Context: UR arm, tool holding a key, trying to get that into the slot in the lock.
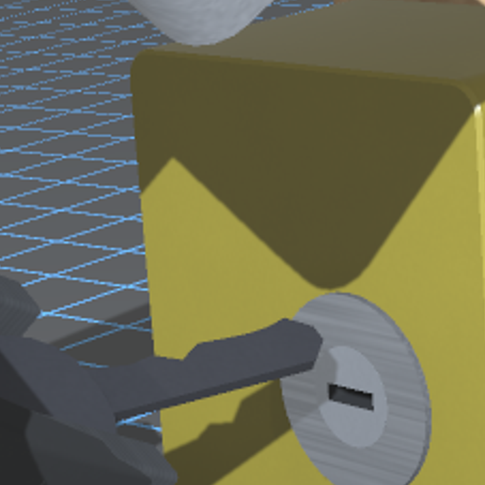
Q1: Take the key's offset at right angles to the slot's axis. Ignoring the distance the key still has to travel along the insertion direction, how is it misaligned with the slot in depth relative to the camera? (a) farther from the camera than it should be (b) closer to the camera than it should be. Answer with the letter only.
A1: b

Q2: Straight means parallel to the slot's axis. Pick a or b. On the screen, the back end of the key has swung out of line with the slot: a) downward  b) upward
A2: b

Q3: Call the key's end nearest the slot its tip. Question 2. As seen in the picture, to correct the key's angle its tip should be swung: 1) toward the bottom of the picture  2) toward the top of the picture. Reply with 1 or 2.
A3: 2

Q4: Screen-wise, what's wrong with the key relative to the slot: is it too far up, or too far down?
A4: It's too far up on the screen.

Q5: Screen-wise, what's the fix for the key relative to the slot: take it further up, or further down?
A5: Take it further down on the screen.

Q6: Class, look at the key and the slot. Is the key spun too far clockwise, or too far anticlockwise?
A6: clockwise

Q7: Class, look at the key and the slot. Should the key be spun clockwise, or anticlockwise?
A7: anticlockwise

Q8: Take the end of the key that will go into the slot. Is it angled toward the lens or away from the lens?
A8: Toward the lens
